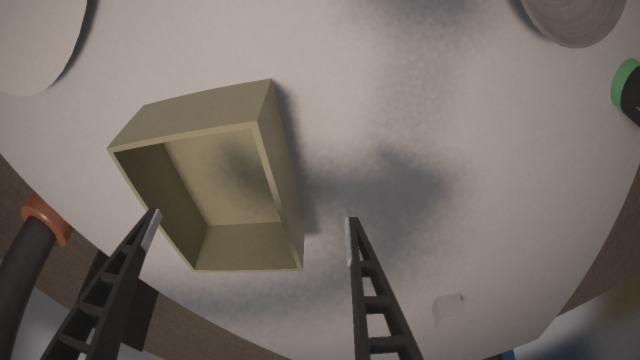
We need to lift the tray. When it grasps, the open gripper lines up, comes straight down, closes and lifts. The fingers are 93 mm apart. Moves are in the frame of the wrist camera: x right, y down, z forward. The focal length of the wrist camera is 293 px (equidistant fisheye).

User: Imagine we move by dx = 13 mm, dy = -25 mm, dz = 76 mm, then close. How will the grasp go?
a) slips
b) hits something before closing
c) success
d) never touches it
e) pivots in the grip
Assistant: c

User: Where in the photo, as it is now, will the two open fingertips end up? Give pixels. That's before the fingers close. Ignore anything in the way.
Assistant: (227, 168) and (353, 171)

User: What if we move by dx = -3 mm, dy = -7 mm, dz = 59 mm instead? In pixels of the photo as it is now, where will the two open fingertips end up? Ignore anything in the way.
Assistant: (199, 193) and (332, 197)

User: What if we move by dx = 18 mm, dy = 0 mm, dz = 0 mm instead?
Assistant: (192, 213) and (382, 220)

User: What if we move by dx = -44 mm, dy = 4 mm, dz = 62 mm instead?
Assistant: (153, 208) and (272, 214)

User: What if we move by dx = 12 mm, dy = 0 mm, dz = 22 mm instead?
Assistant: (197, 209) and (362, 215)
